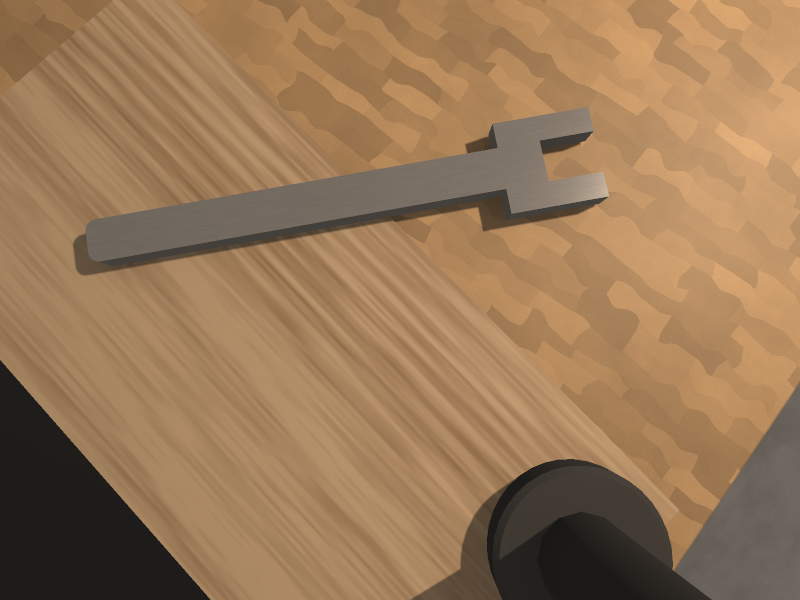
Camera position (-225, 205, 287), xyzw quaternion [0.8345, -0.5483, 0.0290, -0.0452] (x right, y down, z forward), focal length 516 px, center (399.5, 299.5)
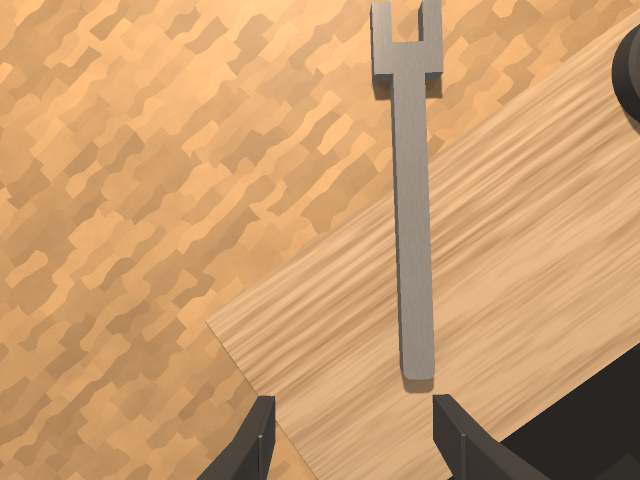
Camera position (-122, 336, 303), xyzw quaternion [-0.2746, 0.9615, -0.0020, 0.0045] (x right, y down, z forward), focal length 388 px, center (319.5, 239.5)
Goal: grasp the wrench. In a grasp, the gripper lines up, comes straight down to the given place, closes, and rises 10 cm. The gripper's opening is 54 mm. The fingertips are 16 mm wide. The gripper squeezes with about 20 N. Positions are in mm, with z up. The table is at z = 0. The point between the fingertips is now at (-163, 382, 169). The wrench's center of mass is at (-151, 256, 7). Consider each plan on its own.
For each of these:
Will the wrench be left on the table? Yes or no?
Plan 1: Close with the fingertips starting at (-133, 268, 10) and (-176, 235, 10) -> No
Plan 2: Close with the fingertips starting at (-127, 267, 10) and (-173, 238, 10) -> No
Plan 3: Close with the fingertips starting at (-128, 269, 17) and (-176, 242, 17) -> Yes
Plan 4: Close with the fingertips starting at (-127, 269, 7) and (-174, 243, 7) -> No
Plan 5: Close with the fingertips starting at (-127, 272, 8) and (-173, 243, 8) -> No
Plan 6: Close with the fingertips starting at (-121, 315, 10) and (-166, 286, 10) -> Yes
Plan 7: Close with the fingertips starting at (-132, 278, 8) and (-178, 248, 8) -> No
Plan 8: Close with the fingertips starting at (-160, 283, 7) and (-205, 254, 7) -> Yes
